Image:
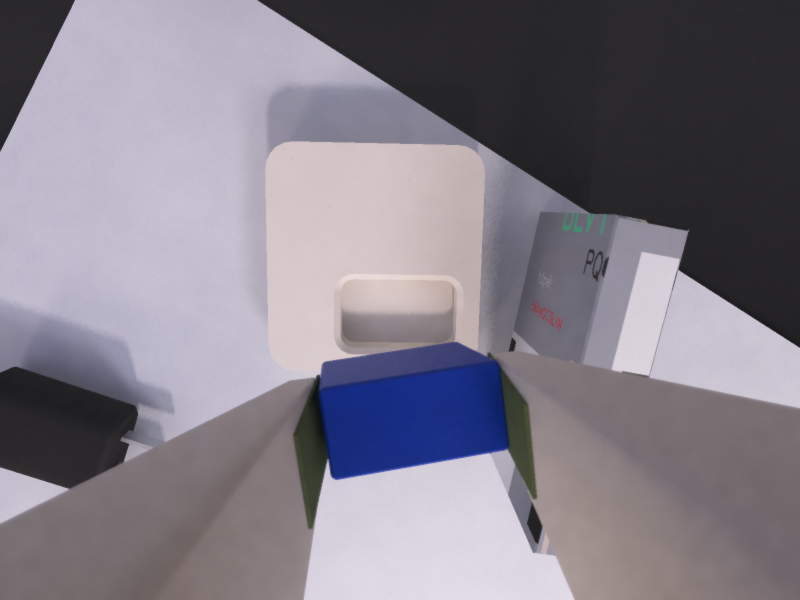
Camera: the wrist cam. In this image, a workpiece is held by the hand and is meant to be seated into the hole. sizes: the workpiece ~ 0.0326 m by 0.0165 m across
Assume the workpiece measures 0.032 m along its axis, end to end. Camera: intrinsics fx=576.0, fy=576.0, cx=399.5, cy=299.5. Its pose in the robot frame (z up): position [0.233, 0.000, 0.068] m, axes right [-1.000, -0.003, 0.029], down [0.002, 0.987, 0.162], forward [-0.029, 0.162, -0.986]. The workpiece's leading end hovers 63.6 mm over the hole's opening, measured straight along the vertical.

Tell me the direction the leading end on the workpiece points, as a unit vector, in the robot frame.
[0.09, 0.13, -0.99]
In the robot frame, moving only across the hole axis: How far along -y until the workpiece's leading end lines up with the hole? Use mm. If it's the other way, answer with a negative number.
4.6
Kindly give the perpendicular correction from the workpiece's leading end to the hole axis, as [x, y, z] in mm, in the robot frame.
[-2.3, -4.6, 0.0]
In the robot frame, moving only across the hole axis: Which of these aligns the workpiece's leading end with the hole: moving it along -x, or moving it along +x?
-x
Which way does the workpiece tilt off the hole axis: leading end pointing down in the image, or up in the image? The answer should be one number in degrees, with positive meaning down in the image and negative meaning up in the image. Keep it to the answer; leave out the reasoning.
7
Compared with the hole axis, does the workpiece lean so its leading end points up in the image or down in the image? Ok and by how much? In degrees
down, 7°
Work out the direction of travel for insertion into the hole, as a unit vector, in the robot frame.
[0.00, 0.00, -1.00]
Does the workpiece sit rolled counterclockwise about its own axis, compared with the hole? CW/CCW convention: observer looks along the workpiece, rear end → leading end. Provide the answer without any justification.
yes
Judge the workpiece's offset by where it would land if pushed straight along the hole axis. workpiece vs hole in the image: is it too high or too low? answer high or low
low
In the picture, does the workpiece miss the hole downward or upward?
It misses downward in the picture.
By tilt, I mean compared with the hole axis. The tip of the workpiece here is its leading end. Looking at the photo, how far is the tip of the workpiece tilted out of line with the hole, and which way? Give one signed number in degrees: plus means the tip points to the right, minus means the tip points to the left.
-5°
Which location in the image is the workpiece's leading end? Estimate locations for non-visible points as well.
(395, 386)
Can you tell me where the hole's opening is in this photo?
(398, 315)
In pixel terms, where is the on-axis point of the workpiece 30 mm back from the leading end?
(414, 416)
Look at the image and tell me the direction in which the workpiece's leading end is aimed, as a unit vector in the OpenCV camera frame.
[-0.12, -0.04, 0.99]
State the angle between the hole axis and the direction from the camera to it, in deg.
11°
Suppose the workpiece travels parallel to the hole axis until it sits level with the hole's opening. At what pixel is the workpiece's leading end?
(391, 328)
